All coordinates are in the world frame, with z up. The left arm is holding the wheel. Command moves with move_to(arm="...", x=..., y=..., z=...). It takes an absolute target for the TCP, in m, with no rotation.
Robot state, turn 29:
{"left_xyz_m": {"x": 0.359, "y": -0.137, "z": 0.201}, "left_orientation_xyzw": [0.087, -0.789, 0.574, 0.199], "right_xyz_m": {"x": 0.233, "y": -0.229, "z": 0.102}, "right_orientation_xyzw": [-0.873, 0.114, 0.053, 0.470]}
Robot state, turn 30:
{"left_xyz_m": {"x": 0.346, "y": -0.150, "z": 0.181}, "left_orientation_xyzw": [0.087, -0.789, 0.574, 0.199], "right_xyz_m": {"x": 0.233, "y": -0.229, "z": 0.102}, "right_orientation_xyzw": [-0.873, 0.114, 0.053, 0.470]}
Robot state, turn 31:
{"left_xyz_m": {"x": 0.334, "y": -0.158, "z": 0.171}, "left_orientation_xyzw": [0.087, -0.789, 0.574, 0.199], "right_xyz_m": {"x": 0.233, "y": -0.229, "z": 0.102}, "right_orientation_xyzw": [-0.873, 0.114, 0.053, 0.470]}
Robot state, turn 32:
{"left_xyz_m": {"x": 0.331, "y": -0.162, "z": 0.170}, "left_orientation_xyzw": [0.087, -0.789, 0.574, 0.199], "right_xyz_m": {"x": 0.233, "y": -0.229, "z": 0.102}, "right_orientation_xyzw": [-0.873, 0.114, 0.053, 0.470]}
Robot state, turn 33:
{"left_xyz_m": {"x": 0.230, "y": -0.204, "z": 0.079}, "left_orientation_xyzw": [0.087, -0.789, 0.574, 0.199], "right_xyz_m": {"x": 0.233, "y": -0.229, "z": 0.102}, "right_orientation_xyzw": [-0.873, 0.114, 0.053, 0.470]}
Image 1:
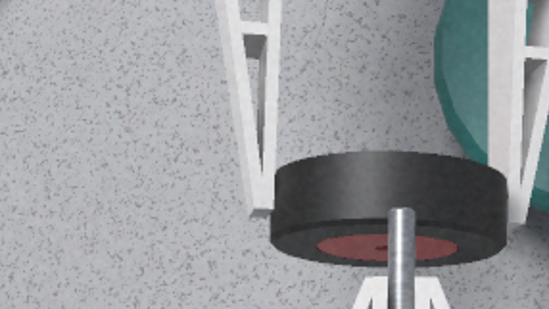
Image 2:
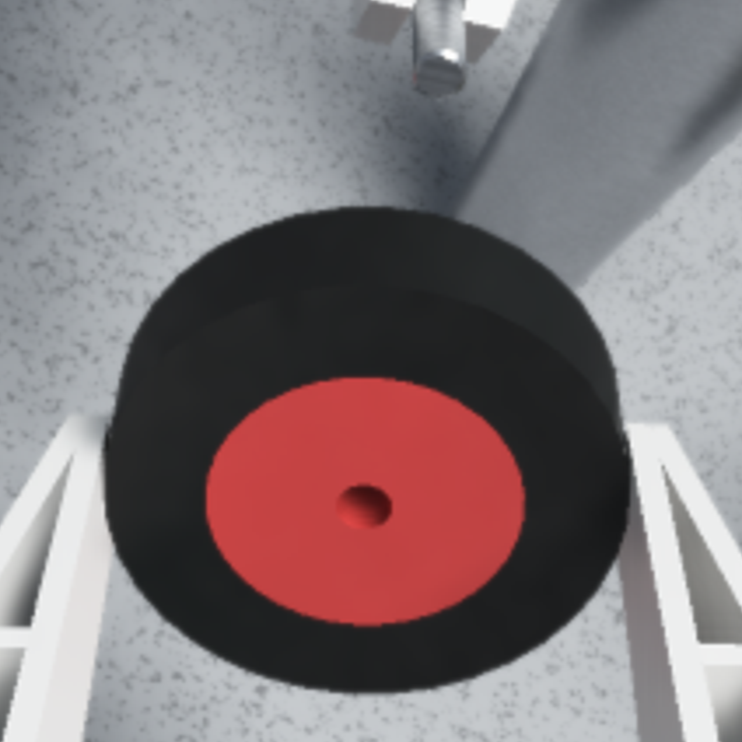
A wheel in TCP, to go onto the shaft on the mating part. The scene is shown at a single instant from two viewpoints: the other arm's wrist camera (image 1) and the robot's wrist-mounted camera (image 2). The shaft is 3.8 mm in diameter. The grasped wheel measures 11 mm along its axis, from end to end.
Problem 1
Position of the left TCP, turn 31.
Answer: {"x": 0.334, "y": -0.158, "z": 0.171}
